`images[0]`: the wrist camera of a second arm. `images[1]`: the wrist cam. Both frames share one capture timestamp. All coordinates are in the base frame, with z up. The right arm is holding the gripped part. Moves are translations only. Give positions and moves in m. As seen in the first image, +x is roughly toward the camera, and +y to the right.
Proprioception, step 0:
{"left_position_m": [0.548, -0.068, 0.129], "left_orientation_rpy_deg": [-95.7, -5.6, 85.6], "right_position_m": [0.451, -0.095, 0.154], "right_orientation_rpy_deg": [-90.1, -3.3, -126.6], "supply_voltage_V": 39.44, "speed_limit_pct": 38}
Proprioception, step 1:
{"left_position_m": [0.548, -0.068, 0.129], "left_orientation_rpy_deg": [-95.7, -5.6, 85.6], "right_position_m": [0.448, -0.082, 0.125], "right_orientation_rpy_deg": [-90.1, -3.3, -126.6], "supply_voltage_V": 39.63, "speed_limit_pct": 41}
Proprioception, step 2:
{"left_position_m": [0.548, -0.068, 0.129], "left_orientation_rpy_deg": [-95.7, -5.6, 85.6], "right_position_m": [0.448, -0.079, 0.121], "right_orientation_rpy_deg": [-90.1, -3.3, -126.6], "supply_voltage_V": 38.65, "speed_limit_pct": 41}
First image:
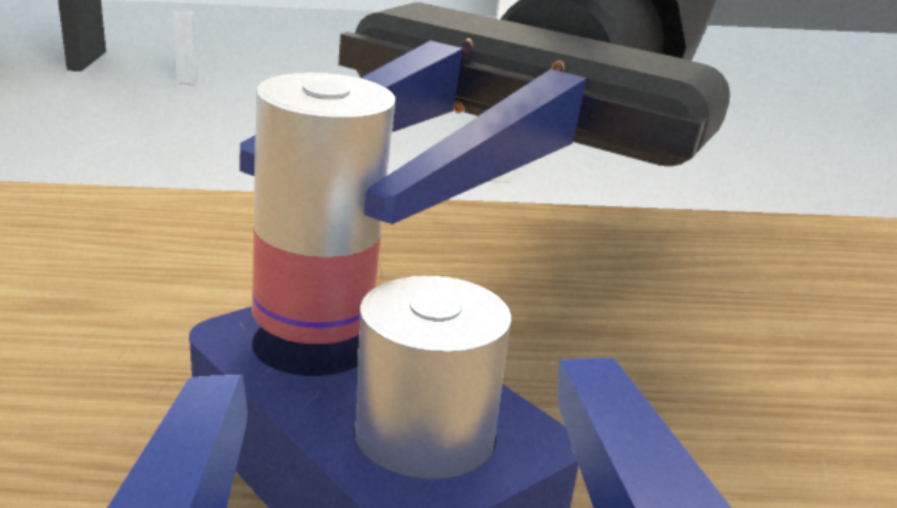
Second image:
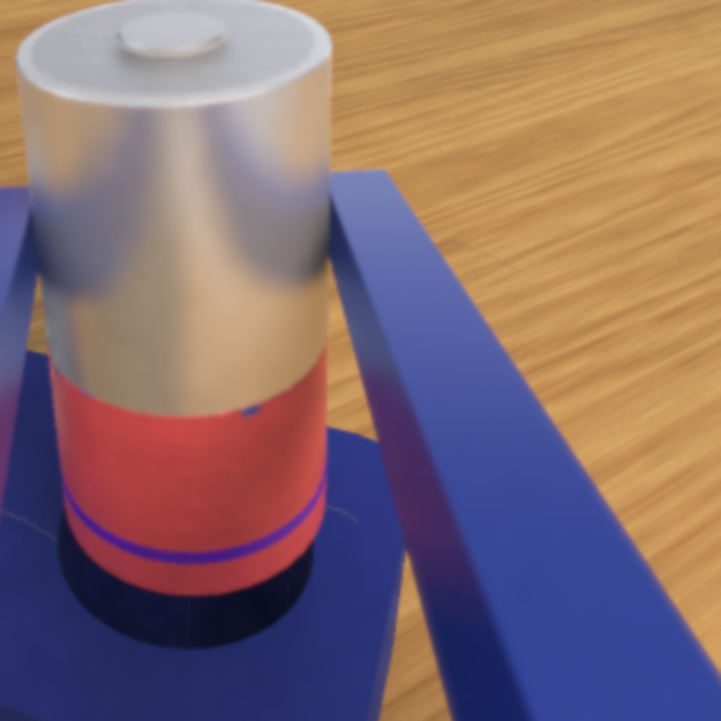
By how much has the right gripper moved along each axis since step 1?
[0.000, 0.003, -0.004]

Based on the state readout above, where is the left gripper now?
[0.548, -0.068, 0.129]

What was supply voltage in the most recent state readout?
38.65 V
